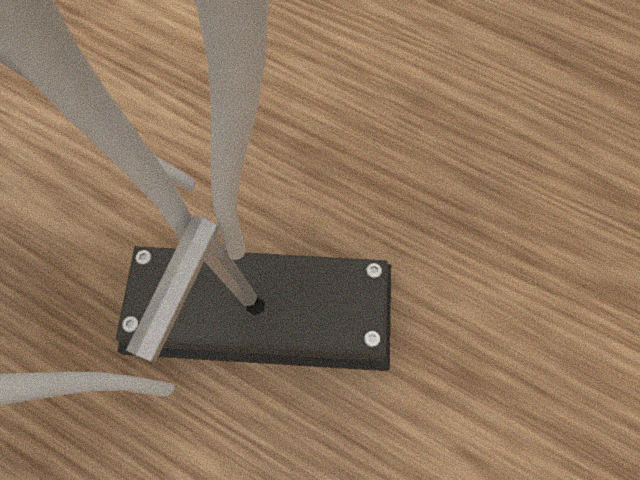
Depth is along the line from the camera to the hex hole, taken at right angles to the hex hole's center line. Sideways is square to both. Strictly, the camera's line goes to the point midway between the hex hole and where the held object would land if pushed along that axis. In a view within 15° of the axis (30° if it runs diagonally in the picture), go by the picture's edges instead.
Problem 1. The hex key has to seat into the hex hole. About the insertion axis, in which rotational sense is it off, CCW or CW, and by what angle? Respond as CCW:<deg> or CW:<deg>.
CW:19
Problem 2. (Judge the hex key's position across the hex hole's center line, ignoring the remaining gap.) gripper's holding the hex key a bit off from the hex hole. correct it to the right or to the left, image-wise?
to the right
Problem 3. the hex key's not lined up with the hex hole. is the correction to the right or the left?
to the right
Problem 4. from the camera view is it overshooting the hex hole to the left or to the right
to the left
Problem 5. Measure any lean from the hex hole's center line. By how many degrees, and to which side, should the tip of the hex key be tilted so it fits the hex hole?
3° to the left
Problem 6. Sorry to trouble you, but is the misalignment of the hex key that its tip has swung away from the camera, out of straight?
Yes
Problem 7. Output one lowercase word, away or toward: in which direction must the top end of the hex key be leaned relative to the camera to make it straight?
away
